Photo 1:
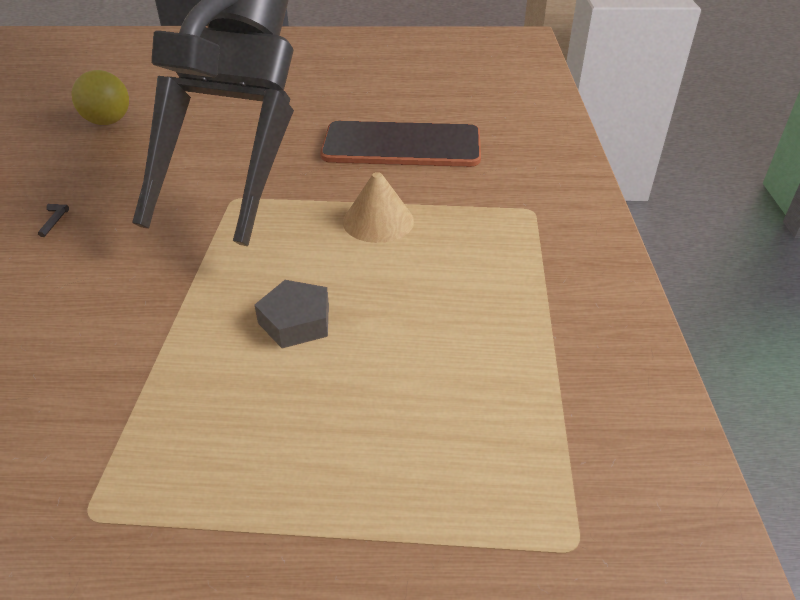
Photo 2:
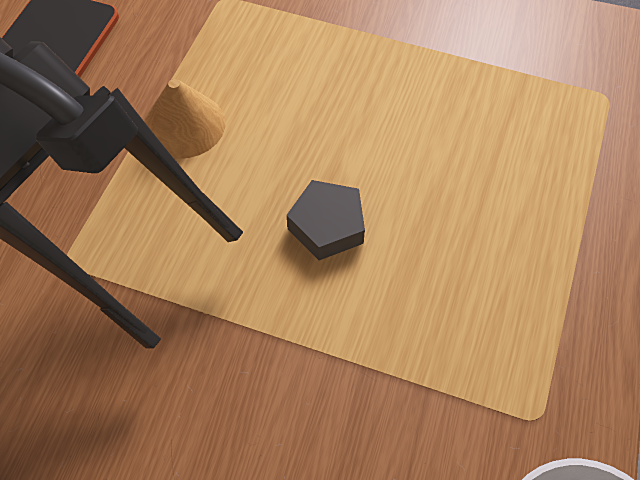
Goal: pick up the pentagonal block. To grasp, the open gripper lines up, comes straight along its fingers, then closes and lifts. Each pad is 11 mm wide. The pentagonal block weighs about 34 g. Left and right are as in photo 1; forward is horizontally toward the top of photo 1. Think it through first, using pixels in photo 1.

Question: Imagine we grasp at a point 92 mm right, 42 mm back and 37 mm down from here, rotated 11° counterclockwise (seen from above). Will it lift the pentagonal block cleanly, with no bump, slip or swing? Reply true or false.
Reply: Open fingertips: [256, 302] and [357, 308]
Their height above the table: -1 mm
Way in: a finger hits the table at [360, 297].
Answer: false
